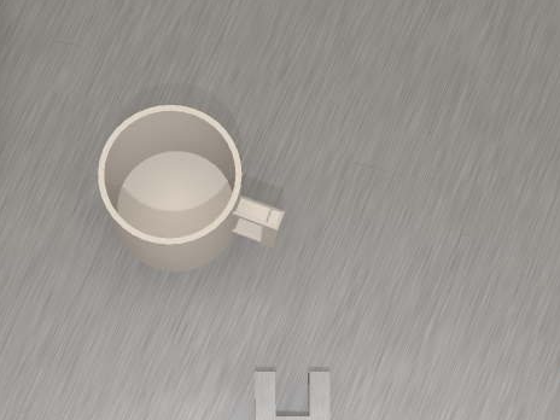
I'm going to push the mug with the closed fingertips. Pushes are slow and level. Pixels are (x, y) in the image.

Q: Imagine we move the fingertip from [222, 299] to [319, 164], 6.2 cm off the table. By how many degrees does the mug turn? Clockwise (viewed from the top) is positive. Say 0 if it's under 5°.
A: -26
